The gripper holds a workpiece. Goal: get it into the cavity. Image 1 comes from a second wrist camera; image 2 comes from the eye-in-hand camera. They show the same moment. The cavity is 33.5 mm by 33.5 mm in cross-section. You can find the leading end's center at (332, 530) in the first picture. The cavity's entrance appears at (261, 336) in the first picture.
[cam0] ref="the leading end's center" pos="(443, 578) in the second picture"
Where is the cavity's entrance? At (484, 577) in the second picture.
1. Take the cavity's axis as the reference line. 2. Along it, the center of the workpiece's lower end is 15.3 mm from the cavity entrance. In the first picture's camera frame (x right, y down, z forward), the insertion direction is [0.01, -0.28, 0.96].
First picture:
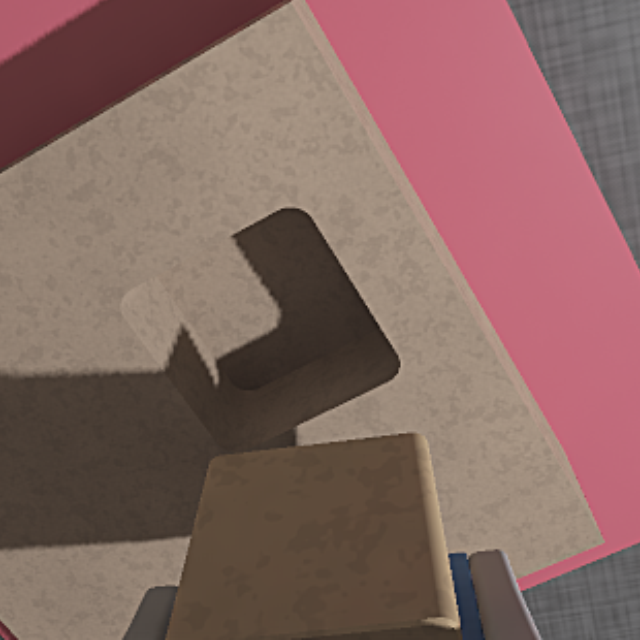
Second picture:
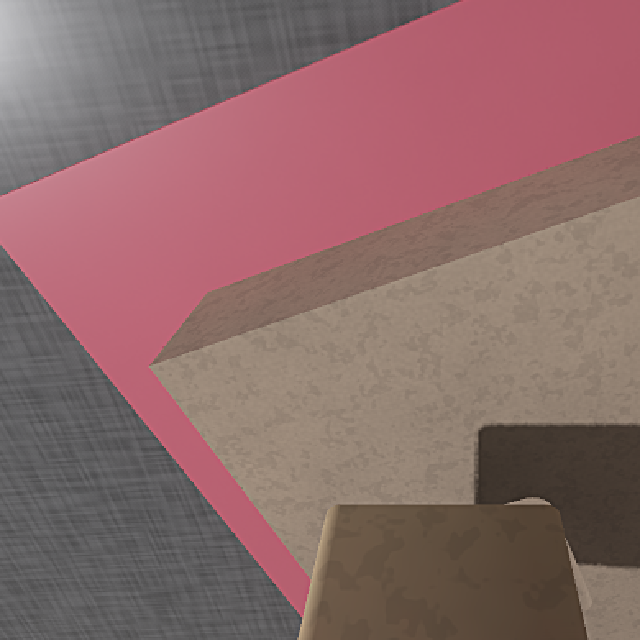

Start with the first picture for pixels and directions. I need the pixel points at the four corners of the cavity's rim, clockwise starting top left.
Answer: (111, 300), (299, 198), (408, 372), (228, 459)
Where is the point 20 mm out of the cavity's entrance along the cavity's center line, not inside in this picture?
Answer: (244, 424)
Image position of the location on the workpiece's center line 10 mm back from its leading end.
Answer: (331, 595)
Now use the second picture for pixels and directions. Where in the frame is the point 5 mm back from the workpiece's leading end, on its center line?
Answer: (443, 616)
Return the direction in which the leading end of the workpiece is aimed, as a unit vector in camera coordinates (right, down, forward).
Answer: [0.00, -0.42, 0.91]
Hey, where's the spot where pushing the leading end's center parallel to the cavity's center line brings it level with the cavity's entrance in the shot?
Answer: (443, 487)
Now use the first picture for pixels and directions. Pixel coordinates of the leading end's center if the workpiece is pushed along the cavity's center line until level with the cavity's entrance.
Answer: (333, 452)
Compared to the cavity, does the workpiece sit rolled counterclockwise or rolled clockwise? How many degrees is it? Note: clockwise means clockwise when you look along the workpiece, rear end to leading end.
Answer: 21° clockwise
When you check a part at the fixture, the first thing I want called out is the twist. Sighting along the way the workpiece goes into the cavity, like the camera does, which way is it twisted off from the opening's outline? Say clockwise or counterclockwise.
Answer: clockwise
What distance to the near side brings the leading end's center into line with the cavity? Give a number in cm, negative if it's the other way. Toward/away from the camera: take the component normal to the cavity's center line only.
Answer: 2.03
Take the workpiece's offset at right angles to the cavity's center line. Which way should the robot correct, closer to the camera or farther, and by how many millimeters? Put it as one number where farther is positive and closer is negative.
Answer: -20.3 mm
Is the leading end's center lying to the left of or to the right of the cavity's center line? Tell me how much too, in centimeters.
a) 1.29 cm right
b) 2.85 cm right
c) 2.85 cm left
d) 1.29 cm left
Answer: a
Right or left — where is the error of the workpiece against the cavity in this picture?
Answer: Right
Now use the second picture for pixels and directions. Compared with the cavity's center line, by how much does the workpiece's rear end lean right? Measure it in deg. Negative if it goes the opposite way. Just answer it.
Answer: 0
